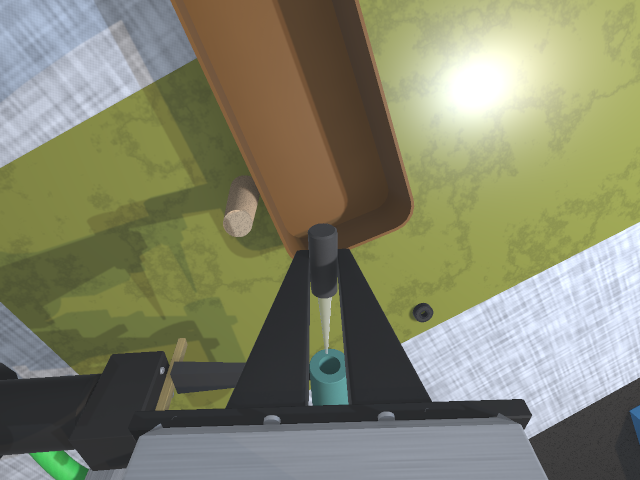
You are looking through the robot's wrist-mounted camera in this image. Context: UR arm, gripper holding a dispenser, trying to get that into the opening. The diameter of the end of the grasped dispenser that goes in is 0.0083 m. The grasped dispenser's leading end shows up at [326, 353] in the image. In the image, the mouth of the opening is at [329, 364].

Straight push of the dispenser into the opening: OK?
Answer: Yes. It's lined up and straight, so slide it straight in.
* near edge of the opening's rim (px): [329, 374]
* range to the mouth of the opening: 24.5 cm
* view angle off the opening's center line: 36 deg
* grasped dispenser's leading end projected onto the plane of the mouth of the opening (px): [326, 364]
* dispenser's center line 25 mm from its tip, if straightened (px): [325, 326]
